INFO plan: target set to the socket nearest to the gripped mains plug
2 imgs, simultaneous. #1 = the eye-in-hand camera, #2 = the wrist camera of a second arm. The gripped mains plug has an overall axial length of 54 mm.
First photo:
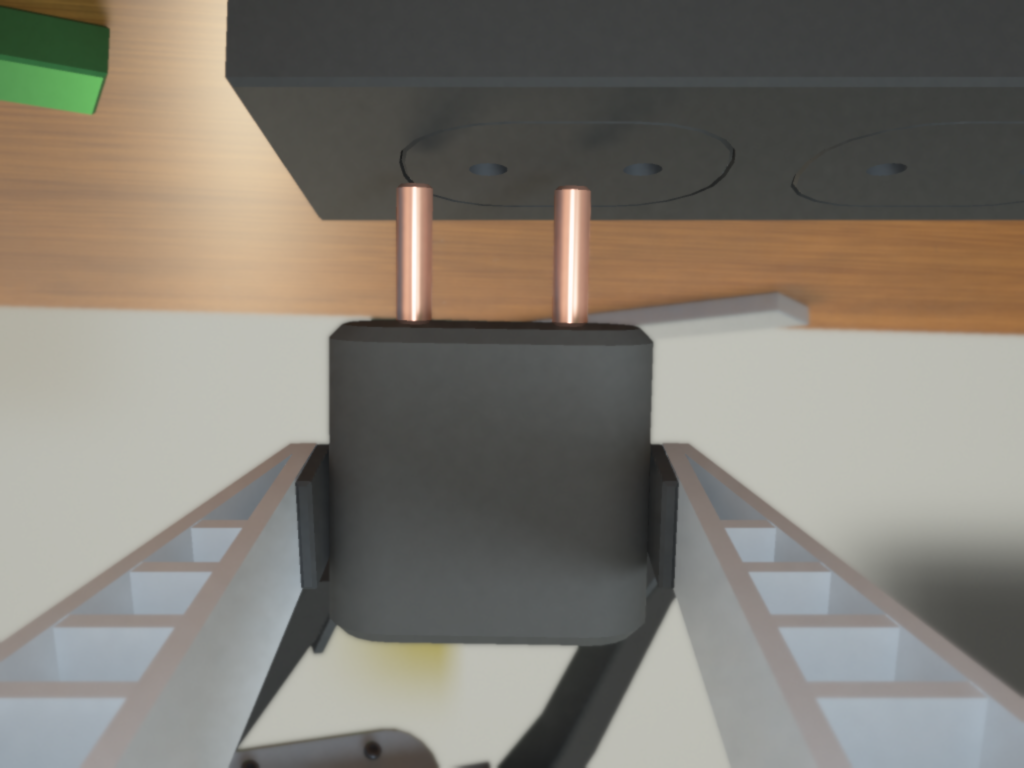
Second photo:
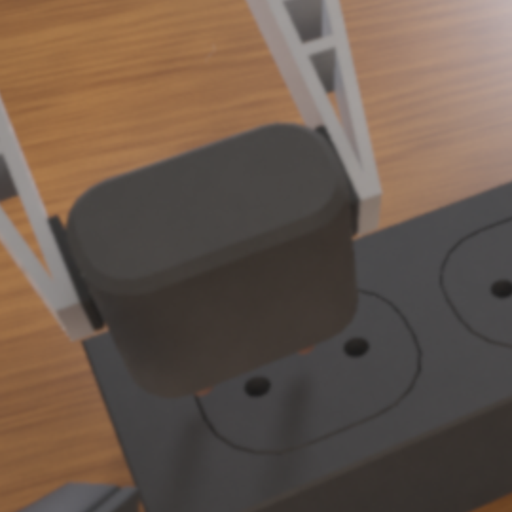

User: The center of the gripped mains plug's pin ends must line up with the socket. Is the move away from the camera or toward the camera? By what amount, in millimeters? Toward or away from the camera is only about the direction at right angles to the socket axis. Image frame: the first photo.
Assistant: Away, 2.9 mm
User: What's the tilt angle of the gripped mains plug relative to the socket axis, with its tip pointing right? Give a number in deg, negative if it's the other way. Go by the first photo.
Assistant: 1.1
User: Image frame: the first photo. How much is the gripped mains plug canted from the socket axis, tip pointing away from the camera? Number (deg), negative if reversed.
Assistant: -13.2
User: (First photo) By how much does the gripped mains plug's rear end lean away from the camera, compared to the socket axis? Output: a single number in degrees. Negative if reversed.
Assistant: 13.2
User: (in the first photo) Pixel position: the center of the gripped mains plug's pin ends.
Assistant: (493, 185)
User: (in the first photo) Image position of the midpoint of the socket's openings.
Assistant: (565, 169)
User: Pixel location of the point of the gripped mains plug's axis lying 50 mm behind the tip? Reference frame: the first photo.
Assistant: (488, 589)
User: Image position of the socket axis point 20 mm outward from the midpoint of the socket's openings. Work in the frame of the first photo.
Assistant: (566, 330)
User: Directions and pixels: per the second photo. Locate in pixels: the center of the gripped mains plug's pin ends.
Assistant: (253, 364)
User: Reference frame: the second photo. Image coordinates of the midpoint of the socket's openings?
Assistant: (307, 366)
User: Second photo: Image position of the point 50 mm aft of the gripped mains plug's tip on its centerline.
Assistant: (211, 214)
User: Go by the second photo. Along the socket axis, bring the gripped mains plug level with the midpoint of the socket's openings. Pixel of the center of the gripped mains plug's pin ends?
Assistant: (256, 374)
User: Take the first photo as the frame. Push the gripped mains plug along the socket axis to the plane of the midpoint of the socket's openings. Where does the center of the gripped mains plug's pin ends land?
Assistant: (493, 162)
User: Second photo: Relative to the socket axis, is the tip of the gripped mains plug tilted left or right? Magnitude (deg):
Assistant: Left, 1.1 degrees
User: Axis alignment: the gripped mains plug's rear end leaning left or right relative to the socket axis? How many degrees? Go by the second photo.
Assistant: Right, 1.1 degrees
